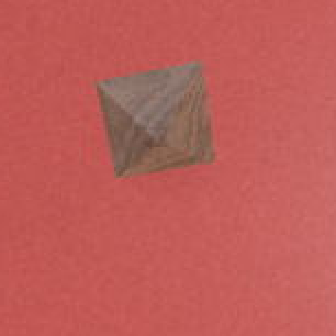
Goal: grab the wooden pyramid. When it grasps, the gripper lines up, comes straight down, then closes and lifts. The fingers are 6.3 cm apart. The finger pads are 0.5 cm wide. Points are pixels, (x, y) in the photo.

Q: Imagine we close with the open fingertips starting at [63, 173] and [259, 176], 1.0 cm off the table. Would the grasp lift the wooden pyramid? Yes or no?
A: No
